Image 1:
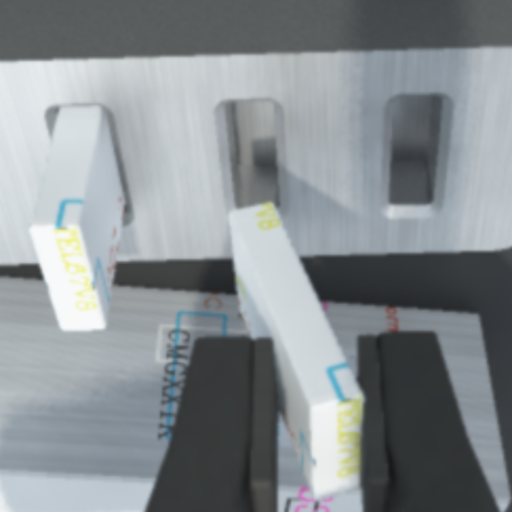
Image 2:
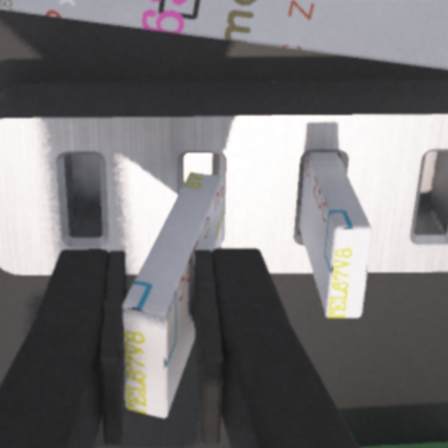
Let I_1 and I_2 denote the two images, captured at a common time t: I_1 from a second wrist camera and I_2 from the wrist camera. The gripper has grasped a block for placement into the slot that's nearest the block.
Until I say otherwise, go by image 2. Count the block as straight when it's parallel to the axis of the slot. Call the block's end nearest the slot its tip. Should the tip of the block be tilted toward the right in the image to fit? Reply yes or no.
no

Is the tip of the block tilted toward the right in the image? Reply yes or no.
yes

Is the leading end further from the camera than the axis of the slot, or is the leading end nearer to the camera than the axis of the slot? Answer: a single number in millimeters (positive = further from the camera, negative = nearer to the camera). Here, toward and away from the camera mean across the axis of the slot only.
-5

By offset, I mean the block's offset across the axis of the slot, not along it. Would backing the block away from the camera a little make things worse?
No

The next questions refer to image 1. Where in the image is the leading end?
(255, 257)

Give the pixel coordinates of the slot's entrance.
(253, 164)

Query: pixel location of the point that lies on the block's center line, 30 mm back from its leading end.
(322, 416)

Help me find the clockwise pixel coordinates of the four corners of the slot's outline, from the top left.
(223, 107), (273, 106), (280, 215), (234, 216)

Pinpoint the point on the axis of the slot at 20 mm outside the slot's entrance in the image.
(250, 258)

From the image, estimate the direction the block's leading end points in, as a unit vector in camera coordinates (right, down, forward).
[-0.31, -0.72, 0.62]

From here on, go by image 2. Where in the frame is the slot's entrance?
(201, 200)

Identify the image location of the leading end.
(205, 218)

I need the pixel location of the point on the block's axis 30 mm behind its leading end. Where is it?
(156, 335)

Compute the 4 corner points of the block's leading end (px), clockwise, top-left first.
(189, 170), (224, 175), (221, 264), (188, 258)

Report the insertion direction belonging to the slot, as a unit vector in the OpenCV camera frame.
[0.00, -0.40, 0.92]

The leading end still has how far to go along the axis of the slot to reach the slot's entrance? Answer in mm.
14 mm

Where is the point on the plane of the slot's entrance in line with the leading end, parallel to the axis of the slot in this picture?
(201, 177)

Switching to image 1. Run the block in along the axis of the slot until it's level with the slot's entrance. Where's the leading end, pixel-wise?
(256, 192)

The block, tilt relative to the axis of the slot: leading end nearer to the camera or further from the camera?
further

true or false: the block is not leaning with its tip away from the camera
false
